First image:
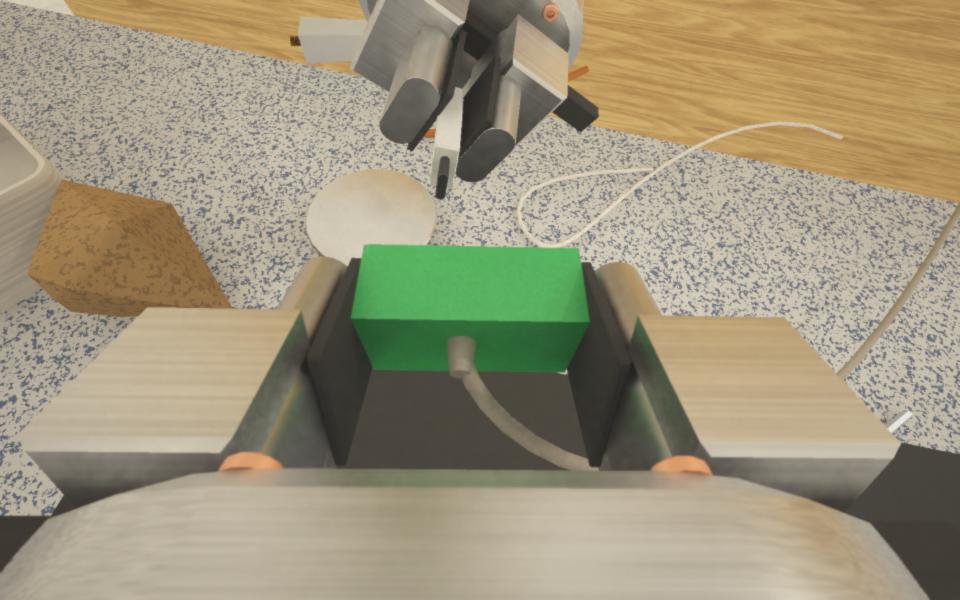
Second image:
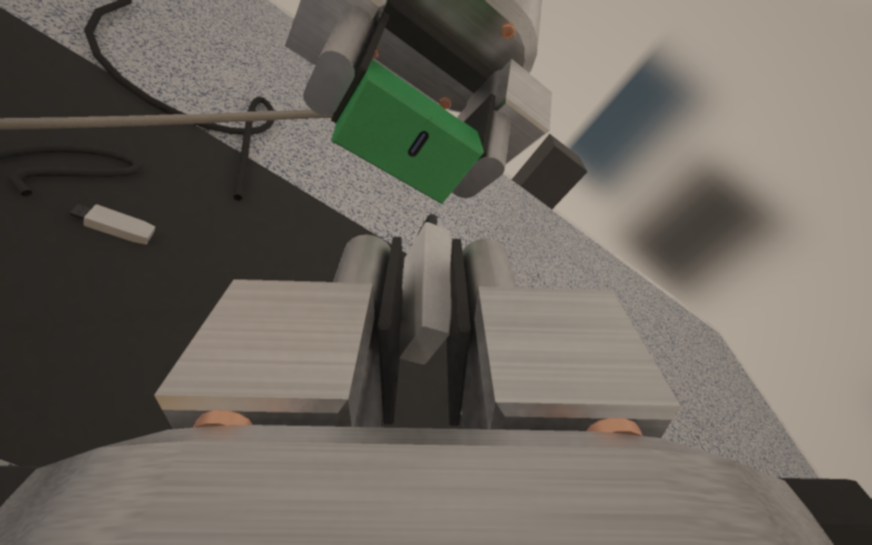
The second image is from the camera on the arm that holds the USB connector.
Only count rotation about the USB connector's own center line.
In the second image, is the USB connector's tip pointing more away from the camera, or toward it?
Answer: away
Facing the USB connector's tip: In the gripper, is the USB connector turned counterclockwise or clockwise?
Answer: counterclockwise
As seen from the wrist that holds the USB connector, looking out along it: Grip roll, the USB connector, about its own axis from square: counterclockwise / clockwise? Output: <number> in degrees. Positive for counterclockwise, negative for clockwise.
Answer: -23
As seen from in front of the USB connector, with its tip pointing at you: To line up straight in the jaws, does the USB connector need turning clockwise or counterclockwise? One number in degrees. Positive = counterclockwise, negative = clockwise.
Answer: -23
